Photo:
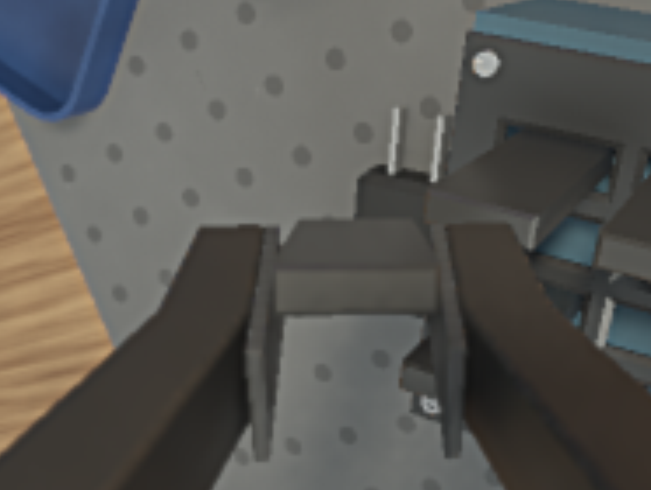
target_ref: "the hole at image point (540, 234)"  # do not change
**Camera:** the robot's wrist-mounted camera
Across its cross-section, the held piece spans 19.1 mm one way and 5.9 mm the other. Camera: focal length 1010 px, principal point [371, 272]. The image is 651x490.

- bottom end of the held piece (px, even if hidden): [355, 236]
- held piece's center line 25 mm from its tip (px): [355, 253]
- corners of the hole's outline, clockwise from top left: [492, 199], [598, 225], [589, 269], [484, 241]
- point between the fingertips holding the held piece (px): [355, 273]
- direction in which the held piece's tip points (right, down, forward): [-0.02, -0.14, 0.99]
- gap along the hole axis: 48.7 mm
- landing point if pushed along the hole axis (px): [455, 173]
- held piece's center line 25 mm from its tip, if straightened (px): [282, 281]
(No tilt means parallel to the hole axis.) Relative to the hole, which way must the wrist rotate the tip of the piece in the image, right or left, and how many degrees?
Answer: Right, 25 degrees
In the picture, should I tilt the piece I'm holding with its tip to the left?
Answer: No
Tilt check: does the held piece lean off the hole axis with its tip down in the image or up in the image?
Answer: down
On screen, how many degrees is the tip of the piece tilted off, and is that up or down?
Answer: 11°, down
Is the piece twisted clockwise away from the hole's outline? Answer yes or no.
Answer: No
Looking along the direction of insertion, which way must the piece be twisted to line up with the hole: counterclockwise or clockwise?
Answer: clockwise
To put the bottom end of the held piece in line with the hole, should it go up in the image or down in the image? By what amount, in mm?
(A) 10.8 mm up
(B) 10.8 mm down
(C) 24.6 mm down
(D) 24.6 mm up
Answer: B
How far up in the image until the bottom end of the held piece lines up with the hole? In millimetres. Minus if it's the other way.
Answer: -10.8
